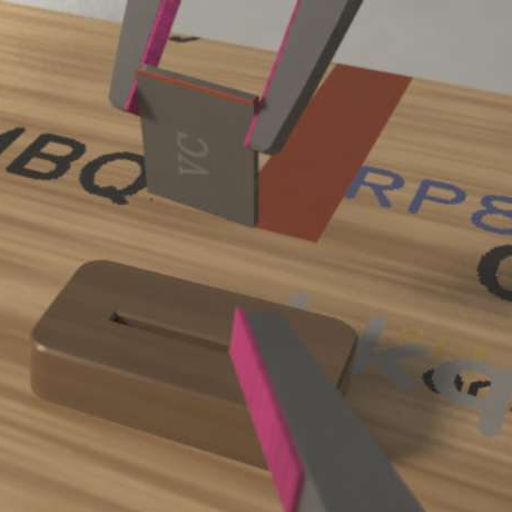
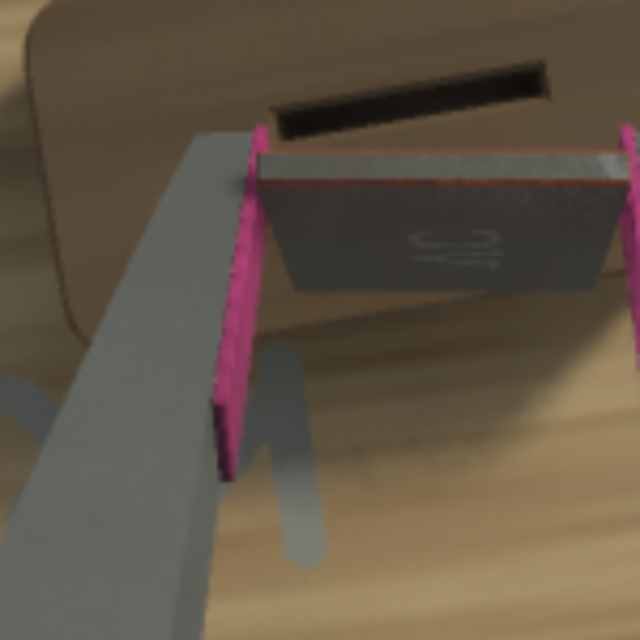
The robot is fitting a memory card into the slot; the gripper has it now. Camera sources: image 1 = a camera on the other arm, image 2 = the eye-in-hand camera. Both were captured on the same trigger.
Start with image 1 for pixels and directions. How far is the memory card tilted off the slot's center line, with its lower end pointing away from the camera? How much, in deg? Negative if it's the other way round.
+13

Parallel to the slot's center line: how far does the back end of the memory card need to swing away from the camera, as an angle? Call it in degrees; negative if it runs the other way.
+13

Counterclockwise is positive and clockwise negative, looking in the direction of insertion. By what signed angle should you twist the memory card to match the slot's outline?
+10°

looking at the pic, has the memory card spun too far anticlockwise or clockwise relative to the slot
clockwise

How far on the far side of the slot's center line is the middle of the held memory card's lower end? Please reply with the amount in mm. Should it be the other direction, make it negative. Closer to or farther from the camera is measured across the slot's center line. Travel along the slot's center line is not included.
+15.2

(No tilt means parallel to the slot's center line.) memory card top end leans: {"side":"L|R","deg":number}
{"side":"L","deg":6}

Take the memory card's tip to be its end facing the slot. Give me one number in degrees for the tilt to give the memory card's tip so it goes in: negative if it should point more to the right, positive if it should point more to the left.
+6°

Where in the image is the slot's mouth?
x=170, y=331

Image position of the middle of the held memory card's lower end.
x=201, y=207

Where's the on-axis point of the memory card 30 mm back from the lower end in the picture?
x=195, y=90

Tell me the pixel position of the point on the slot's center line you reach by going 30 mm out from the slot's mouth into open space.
x=181, y=206

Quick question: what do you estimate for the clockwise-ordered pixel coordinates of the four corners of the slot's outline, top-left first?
x=117, y=312, x=230, y=343, x=226, y=351, x=112, y=319

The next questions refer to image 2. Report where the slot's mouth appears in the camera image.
x=408, y=104

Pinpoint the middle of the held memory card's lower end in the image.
x=444, y=279

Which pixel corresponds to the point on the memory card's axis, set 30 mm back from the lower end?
x=443, y=175

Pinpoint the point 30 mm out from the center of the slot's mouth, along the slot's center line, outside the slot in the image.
x=401, y=77

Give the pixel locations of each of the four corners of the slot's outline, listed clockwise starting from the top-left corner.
x=274, y=114, x=538, y=68, x=543, y=95, x=279, y=141

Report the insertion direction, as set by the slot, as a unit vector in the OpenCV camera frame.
[0.00, 0.03, 1.00]

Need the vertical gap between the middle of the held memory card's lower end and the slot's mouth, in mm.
20.5 mm

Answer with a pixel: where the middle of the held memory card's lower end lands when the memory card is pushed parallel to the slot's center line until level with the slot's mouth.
x=444, y=273

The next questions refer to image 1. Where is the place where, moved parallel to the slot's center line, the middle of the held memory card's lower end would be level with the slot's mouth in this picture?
x=193, y=288
